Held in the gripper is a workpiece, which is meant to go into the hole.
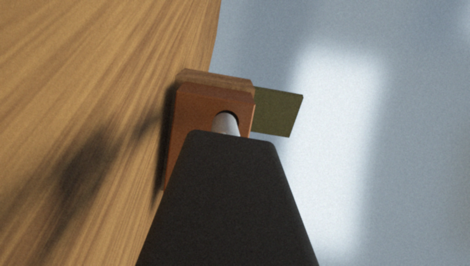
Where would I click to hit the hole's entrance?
[226, 122]
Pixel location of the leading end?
[224, 124]
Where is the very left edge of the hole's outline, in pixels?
[213, 122]
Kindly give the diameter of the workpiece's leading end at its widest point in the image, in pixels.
20
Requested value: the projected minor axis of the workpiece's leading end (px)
19
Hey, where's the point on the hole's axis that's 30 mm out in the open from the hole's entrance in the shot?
[225, 139]
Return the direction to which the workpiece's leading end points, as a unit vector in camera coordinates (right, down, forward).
[-0.04, -0.19, 0.98]
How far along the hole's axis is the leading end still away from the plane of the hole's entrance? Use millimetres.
Can't tell exactly from nearly end-on: roughly 0 to 18 mm. A look from the side would settle it.
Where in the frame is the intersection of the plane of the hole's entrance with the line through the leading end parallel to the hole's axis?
[224, 122]
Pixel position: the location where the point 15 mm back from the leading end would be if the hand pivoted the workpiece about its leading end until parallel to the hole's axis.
[223, 132]
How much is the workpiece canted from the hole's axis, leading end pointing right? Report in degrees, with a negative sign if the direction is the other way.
-1
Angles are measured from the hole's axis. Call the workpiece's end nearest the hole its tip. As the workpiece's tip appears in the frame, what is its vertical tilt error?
Tip tilted down
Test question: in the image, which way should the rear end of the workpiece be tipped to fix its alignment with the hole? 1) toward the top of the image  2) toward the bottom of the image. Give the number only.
2
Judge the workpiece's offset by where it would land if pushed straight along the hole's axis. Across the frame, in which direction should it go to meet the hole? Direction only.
right
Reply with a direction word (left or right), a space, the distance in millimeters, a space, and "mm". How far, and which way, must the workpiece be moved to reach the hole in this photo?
right 1 mm
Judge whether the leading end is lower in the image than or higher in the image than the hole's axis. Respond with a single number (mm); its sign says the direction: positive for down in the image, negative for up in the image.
0
